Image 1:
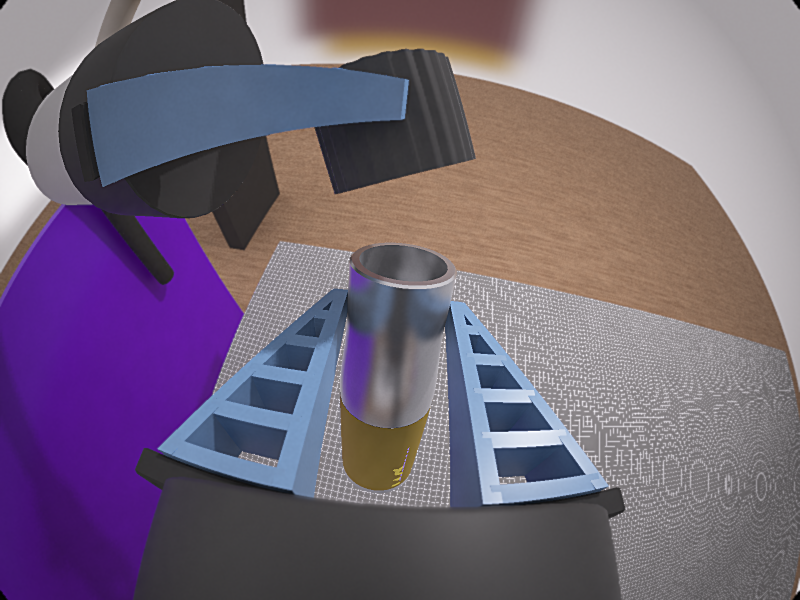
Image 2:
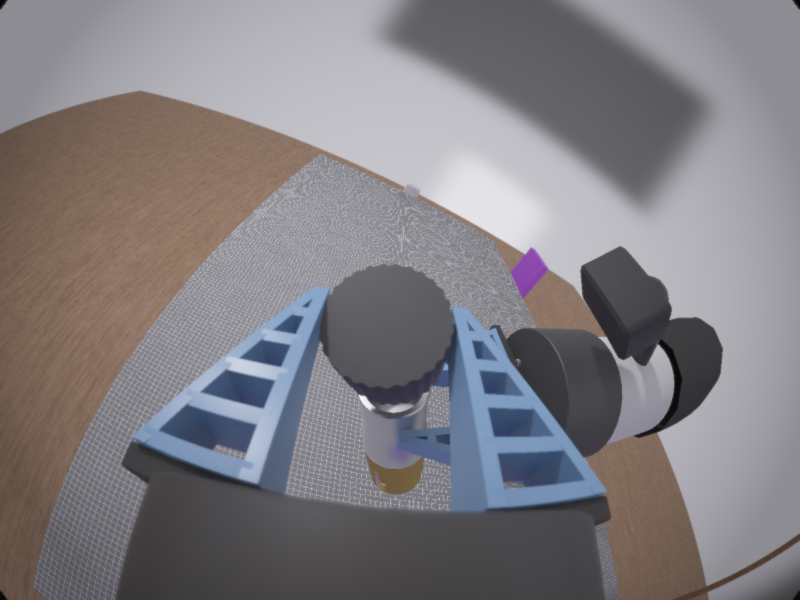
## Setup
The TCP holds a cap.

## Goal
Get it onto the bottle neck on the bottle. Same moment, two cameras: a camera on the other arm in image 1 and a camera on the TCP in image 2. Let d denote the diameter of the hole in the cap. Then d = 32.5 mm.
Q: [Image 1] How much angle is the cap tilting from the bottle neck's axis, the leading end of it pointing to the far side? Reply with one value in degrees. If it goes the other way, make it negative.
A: -4.5

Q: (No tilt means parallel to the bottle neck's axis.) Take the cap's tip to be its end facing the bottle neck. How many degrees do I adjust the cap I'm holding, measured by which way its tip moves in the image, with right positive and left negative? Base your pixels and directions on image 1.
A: -21.8°

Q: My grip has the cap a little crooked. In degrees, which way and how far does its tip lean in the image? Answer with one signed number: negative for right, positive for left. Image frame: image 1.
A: -21.8°

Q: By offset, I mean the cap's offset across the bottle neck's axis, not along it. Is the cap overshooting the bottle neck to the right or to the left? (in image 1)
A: left

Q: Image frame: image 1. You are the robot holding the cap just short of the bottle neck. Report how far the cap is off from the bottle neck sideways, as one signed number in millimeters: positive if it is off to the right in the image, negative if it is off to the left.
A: -2.8 mm
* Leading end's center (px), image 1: (404, 173)
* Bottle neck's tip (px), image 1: (403, 260)
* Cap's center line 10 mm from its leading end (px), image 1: (394, 137)
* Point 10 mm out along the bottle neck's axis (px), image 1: (408, 227)
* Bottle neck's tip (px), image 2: (393, 386)
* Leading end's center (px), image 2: (392, 352)
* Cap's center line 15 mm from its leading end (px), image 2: (388, 336)
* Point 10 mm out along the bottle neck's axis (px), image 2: (393, 371)
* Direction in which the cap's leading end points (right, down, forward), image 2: [0.05, 0.48, 0.87]
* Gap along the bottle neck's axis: 24.3 mm
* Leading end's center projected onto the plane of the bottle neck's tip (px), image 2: (393, 391)
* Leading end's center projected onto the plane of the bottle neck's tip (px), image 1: (394, 259)
